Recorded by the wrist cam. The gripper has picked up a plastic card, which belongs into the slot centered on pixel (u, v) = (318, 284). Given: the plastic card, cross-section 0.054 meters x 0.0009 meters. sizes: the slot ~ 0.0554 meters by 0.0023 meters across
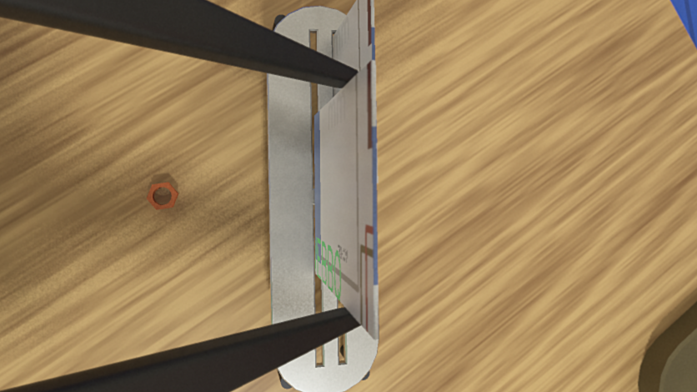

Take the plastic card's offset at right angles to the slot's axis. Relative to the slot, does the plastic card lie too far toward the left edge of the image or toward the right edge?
It lies too far toward the left edge.
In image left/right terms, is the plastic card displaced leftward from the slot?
Yes
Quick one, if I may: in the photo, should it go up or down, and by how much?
Down, 31.3 mm
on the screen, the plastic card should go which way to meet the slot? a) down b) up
a
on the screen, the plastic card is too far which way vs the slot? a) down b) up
b
